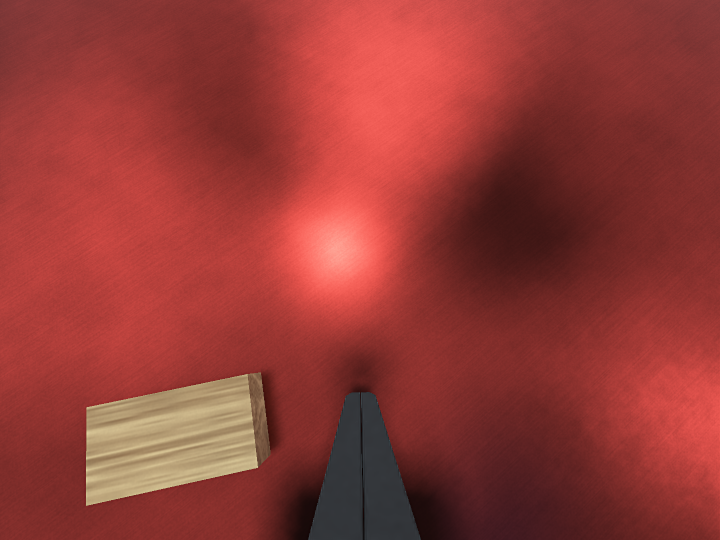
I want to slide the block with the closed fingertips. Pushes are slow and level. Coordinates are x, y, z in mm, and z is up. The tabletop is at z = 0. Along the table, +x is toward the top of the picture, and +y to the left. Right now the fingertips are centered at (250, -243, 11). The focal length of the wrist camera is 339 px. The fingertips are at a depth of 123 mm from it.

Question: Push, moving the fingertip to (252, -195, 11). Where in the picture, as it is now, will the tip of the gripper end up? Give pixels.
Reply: (228, 391)

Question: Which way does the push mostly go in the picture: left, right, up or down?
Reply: left

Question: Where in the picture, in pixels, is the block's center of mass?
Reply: (182, 431)

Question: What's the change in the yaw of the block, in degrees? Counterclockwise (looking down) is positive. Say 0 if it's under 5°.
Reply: 7
